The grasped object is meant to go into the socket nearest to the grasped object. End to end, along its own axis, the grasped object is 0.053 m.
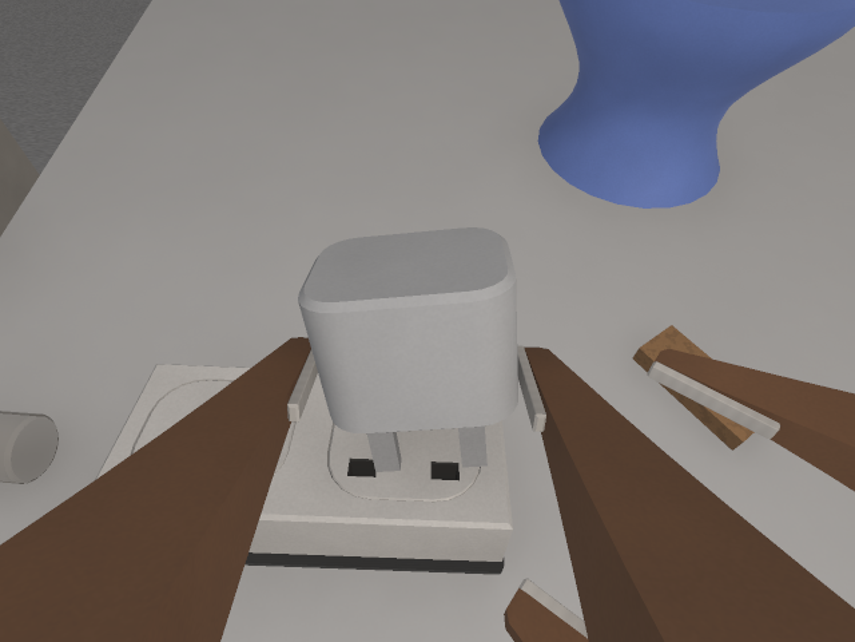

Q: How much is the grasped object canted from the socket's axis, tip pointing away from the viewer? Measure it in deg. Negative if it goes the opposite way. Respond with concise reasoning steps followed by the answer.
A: If it were straight, the grasped object would be seen about 34° from end-on
It's seen about 45° from end-on
Its back end leans 45 - 34 = 11° away from the viewer, so its tip points toward the viewer
=> -11
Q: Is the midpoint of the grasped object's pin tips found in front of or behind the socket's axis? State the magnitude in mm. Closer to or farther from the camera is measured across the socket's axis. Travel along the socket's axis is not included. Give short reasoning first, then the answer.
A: Tip at (432, 437), socket at (405, 438)
Gap along the axis ≈ 4.2 mm
Pushed straight in, it lands at (431, 446)
Its miss has a component of 6.1 px toward the viewer
Scale that way ≈ 3.1 px/mm
Offset = 6.1 / 3.1 = 2.0 mm
=> 2.0 mm in front
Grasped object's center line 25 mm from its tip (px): (421, 363)
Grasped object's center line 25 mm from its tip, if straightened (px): (437, 378)
